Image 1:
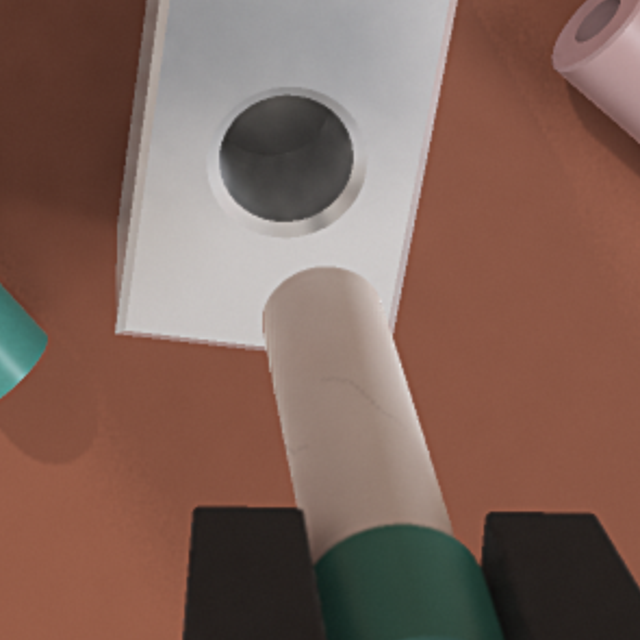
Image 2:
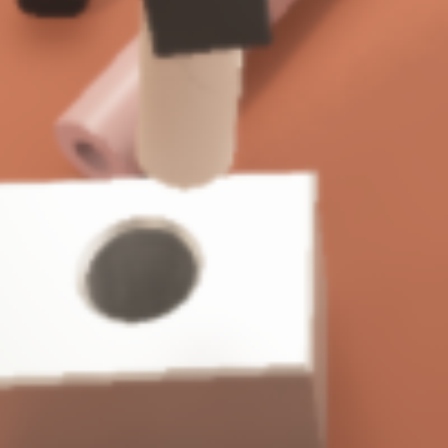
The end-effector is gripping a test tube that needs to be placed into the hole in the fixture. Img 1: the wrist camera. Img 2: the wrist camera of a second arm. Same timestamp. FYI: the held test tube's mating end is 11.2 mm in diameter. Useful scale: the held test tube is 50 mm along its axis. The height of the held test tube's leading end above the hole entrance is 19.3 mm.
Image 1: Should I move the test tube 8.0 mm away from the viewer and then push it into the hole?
Not yet. That move goes the wrong way. Tilt the test tube's rear end 9° toward the viewer, pivoting on its tip. Shift the test tube 8.0 mm toward the viewer. Then push it straight in.
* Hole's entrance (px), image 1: (287, 163)
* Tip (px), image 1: (320, 313)
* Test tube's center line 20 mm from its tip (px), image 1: (354, 443)
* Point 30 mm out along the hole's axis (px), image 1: (316, 281)
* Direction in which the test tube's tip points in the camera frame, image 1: [-0.02, -0.47, 0.88]
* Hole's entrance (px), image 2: (140, 268)
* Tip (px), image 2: (185, 157)
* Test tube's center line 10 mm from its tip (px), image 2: (188, 102)
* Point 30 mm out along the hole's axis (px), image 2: (106, 124)
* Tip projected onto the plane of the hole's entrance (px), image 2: (202, 247)
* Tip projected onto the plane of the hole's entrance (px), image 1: (302, 235)
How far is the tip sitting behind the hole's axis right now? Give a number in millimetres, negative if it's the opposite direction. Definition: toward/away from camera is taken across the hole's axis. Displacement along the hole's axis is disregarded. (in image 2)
0.9
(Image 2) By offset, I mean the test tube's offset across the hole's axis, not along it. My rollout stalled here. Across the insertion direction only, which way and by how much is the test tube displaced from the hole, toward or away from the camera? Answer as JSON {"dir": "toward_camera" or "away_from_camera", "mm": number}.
{"dir": "away_from_camera", "mm": 0.9}
